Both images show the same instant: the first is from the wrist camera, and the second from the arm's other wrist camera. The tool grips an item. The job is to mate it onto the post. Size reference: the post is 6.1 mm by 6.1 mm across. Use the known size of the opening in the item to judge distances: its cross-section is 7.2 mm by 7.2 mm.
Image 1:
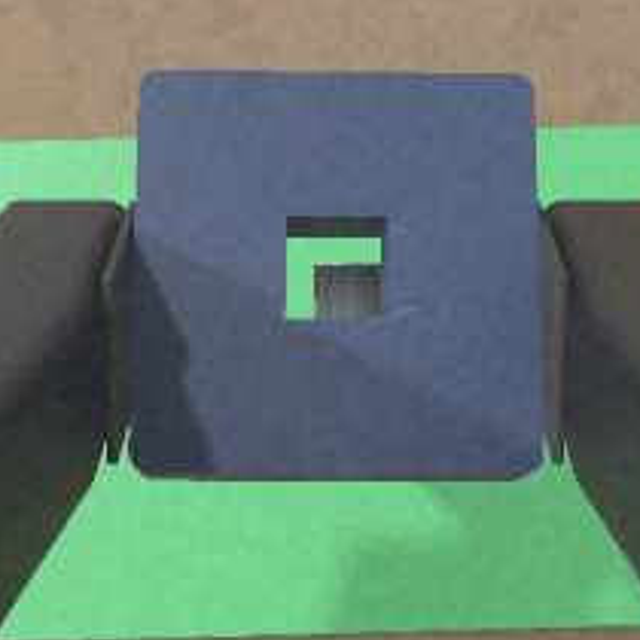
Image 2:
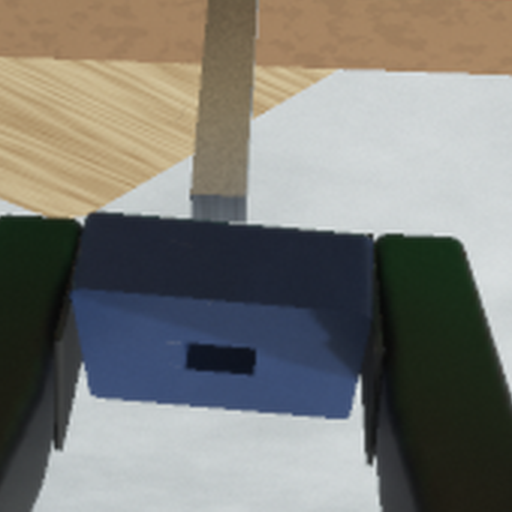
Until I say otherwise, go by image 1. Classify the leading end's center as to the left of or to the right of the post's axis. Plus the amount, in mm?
2 mm left
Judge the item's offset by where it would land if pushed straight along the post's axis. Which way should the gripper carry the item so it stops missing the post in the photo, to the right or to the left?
It should carry it to the right.
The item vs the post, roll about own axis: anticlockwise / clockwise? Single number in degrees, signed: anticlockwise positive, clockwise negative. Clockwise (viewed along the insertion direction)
-1
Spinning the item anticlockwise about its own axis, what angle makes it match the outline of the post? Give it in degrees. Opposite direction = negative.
1
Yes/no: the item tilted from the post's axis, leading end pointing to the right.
No
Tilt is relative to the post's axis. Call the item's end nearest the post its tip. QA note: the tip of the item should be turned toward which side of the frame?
Right
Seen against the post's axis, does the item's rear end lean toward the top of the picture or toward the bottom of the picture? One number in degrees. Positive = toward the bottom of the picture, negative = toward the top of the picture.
0
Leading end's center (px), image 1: (333, 285)
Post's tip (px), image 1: (353, 302)
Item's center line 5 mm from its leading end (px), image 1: (335, 274)
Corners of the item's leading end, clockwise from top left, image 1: (145, 98), (519, 101), (529, 481), (135, 480)
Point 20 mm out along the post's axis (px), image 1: (356, 258)
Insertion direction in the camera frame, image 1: [0.00, 0.26, 0.97]
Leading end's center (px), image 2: (228, 282)
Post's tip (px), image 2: (218, 208)
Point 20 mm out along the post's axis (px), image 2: (204, 395)
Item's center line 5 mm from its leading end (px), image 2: (223, 329)
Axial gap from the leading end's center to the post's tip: 8 mm
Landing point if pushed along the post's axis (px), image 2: (232, 209)
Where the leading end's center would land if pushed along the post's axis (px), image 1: (333, 302)
